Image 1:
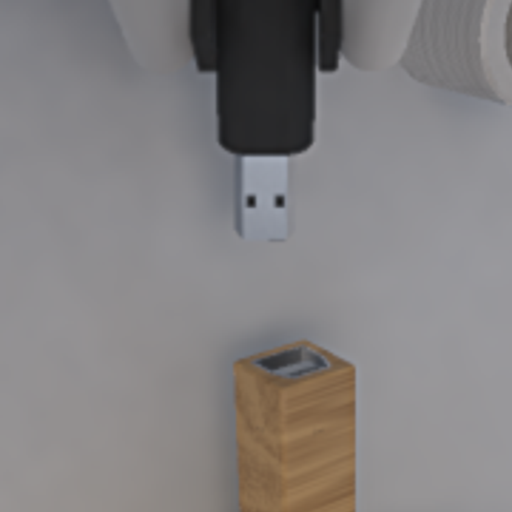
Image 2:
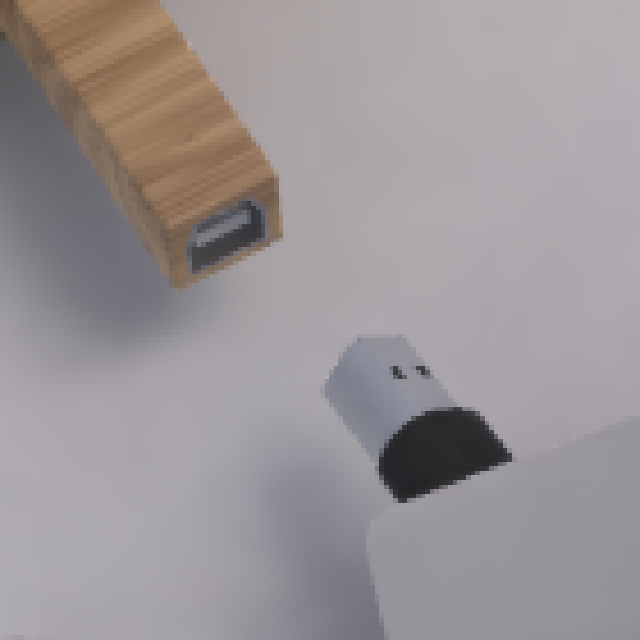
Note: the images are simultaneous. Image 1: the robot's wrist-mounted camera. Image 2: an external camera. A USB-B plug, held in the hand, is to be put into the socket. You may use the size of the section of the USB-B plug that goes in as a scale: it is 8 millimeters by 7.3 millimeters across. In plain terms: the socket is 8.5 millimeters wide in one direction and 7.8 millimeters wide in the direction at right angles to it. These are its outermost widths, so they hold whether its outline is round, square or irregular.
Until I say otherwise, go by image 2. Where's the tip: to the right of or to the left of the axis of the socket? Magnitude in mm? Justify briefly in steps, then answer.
Tip at (364, 360), socket at (226, 233)
Gap along the axis ≈ 20.7 mm
Pushed straight in, it lands at (264, 213)
Its miss has a component of 43.0 px to the right
Scale that way ≈ 9.75 px/mm
Offset = 43.0 / 9.75 = 4.4 mm
So: right, 4.4 mm
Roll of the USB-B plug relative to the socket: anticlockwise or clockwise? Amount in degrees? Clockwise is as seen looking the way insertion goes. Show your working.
Across its tip, its midline runs from (349, 387) to (380, 333)
Matched to the socket, that would run from (368, 381) to (361, 339)
So it's rolled about 36° clockwise
So: clockwise, 36 degrees
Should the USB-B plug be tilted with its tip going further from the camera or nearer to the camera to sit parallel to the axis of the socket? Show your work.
If it were straight, the USB-B plug would be seen about 62° from end-on
It's seen about 58° from end-on
Its back end leans 62 - 58 = 4° nearer to the camera, so its tip points further from the camera
So: nearer
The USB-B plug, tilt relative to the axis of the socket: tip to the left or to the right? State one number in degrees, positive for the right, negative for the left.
-3
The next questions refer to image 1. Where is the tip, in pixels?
(265, 230)
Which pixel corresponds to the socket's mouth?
(294, 362)
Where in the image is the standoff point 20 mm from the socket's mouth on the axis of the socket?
(291, 228)
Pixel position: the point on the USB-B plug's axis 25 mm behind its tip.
(266, 42)
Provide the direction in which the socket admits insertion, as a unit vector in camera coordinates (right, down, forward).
[0.03, 0.89, 0.46]
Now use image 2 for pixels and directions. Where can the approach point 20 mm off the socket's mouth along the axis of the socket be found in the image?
(322, 377)
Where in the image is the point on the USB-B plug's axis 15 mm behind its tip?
(443, 464)
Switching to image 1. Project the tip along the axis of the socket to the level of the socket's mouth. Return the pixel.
(269, 371)
